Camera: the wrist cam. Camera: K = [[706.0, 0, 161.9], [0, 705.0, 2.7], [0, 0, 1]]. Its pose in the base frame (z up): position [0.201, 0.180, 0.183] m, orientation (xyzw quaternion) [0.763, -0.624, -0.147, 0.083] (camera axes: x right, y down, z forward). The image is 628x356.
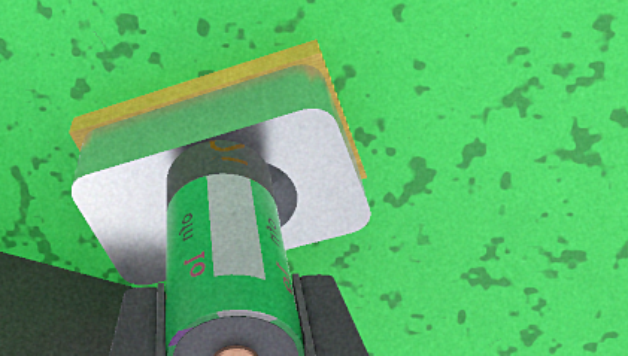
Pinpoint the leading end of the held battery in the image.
[218, 181]
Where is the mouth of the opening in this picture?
[245, 199]
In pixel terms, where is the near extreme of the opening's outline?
[244, 159]
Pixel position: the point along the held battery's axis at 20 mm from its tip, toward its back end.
[224, 240]
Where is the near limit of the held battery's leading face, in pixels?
[215, 139]
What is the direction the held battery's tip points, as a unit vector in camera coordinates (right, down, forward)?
[0.01, -0.44, 0.90]
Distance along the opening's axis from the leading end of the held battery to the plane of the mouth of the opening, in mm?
4 mm
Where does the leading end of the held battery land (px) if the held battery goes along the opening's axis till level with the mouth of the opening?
[218, 171]
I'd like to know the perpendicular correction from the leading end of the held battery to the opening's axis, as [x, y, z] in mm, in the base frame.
[-7.7, -8.8, -2.0]
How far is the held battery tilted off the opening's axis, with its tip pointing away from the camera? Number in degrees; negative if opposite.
1
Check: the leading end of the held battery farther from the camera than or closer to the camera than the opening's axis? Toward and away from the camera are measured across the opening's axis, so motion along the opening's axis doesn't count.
Closer
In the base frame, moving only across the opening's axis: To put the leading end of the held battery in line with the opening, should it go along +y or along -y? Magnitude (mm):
9 mm -y
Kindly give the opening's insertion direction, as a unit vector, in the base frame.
[0.15, 0.09, -0.98]
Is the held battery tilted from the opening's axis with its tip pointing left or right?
Left
